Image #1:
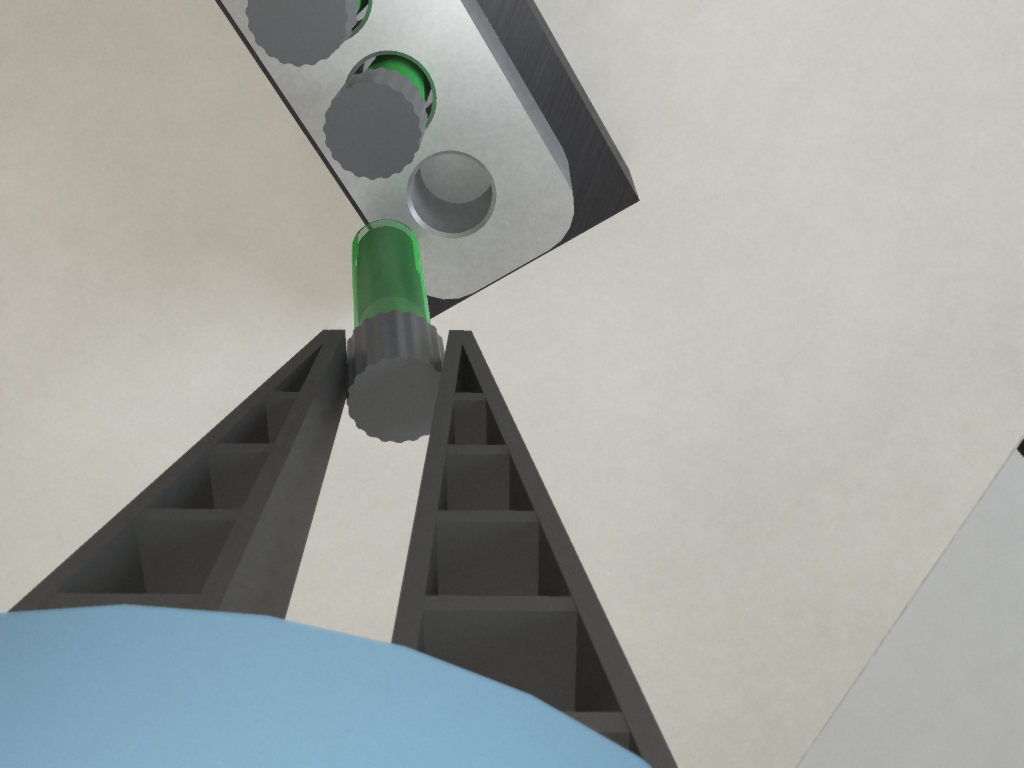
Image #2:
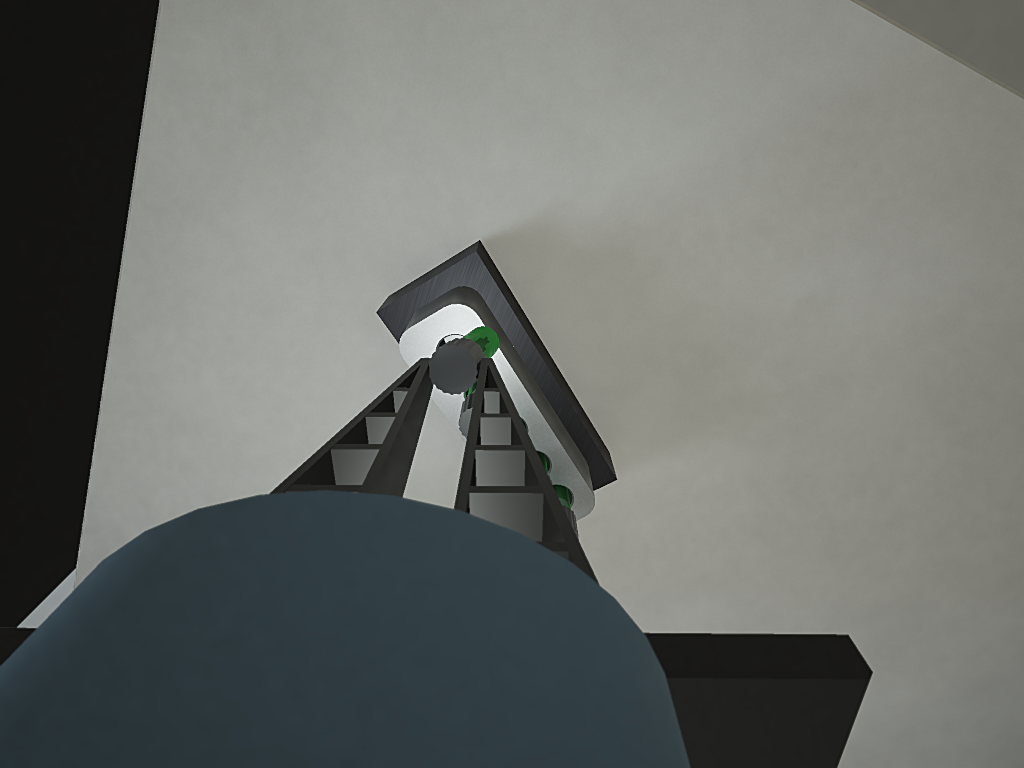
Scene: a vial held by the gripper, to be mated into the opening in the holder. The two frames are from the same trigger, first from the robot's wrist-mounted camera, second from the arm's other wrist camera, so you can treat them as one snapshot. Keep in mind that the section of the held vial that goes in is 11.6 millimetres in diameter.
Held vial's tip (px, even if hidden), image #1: [385, 247]
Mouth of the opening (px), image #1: [451, 195]
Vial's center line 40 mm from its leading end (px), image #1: [397, 377]
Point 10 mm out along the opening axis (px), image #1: [448, 211]
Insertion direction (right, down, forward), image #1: [0.01, -0.41, 0.91]
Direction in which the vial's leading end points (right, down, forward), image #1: [-0.13, -0.56, 0.82]
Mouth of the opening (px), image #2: [456, 353]
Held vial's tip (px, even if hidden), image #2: [483, 341]
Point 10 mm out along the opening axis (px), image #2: [453, 363]
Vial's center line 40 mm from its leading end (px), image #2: [457, 365]
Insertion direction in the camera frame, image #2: [0.01, -0.41, 0.91]
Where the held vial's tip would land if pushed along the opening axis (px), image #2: [484, 335]
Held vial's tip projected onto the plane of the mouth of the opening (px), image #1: [389, 235]

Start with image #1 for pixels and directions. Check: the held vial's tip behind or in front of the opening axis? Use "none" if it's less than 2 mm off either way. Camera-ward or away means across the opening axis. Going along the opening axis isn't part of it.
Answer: Behind

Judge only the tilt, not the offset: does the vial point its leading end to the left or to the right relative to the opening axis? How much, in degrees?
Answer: Left, 10 deg

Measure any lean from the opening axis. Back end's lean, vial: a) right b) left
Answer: a

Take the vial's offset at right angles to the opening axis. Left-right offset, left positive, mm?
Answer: 8.4 mm

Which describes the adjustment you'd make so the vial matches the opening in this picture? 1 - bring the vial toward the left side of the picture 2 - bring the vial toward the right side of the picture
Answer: 2

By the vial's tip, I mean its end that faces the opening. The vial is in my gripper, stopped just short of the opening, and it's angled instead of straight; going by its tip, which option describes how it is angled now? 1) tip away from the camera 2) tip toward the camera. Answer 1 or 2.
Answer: 2

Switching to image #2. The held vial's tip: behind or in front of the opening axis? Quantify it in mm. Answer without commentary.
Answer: In front, 9.5 mm

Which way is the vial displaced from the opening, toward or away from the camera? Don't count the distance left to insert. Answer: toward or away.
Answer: toward

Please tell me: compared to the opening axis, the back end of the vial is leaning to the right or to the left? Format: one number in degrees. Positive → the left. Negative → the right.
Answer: 10

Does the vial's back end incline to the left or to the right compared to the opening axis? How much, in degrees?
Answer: Left, 10 deg
